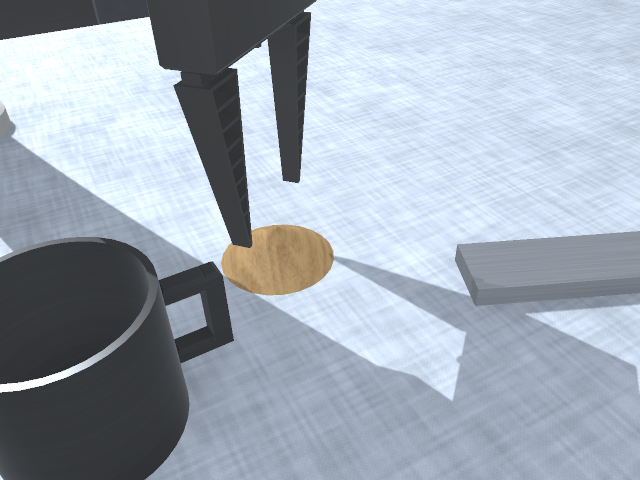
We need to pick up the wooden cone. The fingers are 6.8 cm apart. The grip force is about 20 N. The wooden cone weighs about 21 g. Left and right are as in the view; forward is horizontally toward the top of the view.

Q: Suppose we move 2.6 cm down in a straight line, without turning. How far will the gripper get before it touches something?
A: All the way
